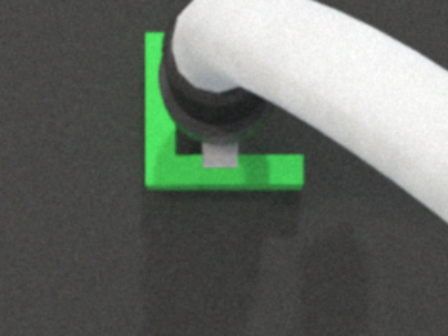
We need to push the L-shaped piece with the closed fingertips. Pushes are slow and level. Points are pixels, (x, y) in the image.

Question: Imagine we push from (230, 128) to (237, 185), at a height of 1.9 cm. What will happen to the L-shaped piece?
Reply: It slides, and turns clockwise by about 10° (seen from above).
